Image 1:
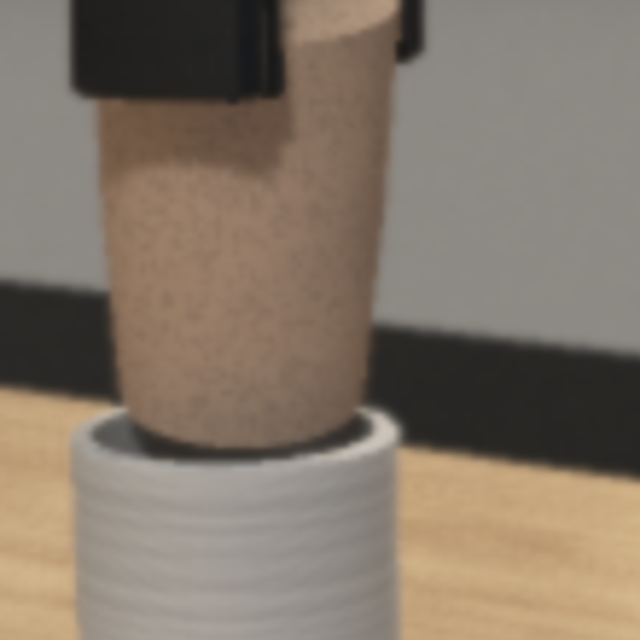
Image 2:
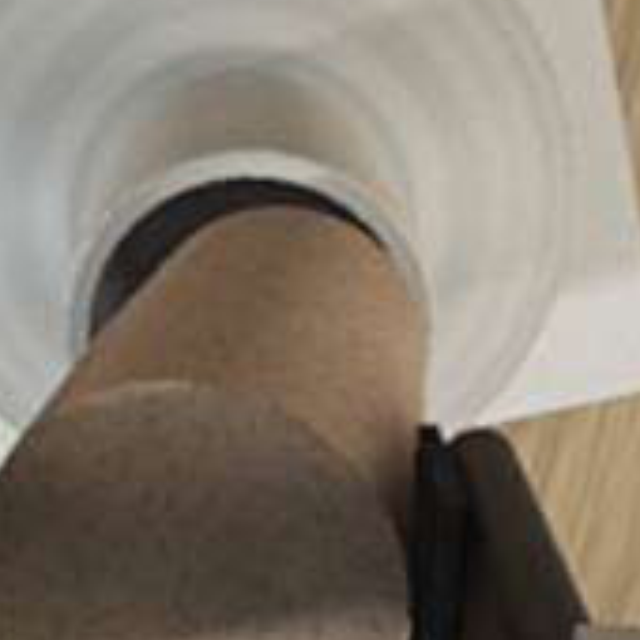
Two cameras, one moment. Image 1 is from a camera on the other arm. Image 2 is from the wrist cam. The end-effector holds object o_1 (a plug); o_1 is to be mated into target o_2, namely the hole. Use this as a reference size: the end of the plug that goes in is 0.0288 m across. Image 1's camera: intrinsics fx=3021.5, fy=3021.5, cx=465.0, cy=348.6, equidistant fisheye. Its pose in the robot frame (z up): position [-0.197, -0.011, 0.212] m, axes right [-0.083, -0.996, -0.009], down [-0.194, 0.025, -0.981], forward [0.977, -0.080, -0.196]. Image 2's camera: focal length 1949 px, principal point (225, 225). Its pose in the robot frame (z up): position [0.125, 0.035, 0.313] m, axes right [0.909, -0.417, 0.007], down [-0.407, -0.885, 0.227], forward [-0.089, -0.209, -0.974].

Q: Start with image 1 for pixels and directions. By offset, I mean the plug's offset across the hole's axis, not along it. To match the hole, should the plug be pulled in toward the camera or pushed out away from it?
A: Pulled in

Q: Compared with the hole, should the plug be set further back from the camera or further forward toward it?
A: Further forward
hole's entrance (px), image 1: (233, 429)
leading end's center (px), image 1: (241, 395)
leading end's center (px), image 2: (285, 340)
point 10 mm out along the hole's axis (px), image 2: (252, 367)

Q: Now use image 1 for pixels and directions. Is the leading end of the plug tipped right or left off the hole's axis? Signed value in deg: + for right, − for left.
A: -1
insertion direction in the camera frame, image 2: [-0.01, -0.23, 0.97]
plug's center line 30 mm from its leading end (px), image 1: (243, 122)
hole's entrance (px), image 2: (249, 334)
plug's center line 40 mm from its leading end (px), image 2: (196, 561)
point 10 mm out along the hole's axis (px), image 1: (231, 334)

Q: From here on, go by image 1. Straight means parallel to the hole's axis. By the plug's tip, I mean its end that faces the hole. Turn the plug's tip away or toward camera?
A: toward

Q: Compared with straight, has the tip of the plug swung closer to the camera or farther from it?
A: farther
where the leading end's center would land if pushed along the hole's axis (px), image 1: (242, 422)
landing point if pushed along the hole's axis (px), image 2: (284, 330)
